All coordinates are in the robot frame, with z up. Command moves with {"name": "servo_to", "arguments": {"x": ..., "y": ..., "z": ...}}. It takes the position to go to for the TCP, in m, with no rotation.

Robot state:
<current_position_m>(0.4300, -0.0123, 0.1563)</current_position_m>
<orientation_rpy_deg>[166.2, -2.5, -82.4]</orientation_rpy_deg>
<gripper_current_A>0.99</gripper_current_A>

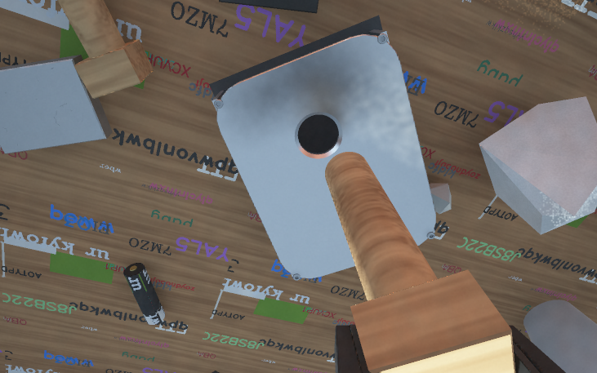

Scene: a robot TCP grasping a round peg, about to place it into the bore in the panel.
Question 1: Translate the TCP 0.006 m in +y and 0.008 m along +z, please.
{"name": "servo_to", "arguments": {"x": 0.4300, "y": -0.0063, "z": 0.1643}}
